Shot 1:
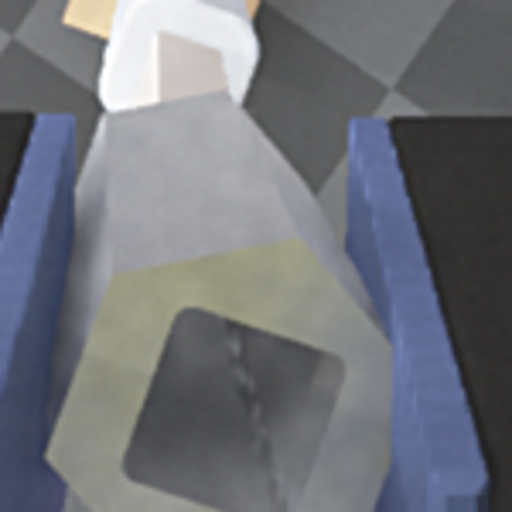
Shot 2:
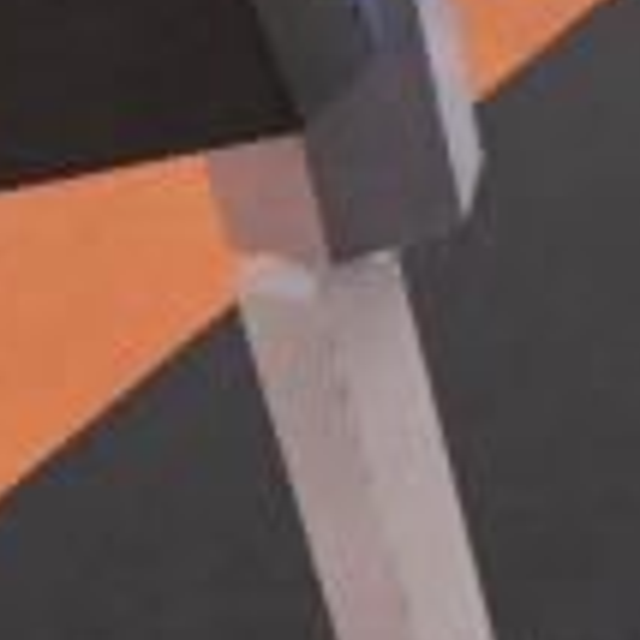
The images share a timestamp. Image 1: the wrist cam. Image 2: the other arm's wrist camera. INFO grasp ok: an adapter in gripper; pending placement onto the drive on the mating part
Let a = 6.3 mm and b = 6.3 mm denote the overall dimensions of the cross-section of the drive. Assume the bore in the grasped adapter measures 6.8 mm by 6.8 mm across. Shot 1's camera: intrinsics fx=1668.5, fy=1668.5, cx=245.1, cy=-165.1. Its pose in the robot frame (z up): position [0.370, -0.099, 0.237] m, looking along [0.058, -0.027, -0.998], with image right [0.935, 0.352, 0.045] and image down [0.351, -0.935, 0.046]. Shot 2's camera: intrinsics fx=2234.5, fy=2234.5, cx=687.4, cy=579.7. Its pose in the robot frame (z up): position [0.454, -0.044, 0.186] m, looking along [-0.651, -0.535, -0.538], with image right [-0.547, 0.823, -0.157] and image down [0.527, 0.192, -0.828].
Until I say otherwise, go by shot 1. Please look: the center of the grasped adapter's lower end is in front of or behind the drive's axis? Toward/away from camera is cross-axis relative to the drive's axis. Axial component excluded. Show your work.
Shot 1: leading end at [183, 205], drive at [183, 251]
Shot 2: leading end at [358, 207], drive at [309, 251]
Let g be the gap along the axis, d the offset away from shot 1's camera, and s the offset to the right in shot 1
s ≈ 0.0 mm
In shot 1 it looks -2.5 mm out along the axis: 0.29 g + 0.96 d = -2.5
In shot 2 it looks 1.6 mm out along the axis: 0.92 g + 0.17 d - 0.34 s = 1.6
Solving: g = 2.4 mm, d = -3.3 mm
So: in front

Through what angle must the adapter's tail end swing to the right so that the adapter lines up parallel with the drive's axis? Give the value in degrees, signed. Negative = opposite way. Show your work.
Leading end at [183, 205]
30 mm back along its center line: [226, 385]
If it were straight, that would be at [188, 412]
The difference has a component of 38.7 px to the right
At about 25.87 px/mm, that's 38.7 / 25.87 = 1.5 mm
Its tail end leans asin(1.5 / 30) = 3° that way, so its leading end points to the left
So: -3

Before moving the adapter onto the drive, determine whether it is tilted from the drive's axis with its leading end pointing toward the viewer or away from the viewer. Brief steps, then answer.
If it were straight, the adapter would be seen about 15° from end-on
It's seen about 14° from end-on
Its tail end leans 15 - 14 = 1° toward the viewer, so its leading end points away from the viewer
So: away
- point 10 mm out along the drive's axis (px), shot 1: [185, 307]
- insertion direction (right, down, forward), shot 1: [-0.04, -0.05, 1.00]
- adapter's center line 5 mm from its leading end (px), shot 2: [336, 116]
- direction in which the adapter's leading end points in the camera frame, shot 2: [0.14, 0.80, 0.59]
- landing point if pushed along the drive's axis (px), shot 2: [368, 247]
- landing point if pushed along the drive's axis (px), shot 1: [182, 194]
